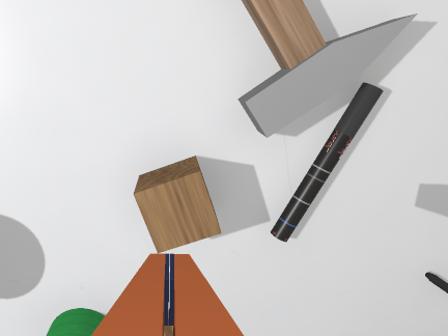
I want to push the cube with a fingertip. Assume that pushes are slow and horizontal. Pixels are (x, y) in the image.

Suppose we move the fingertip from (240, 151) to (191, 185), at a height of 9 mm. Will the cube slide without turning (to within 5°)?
Yes
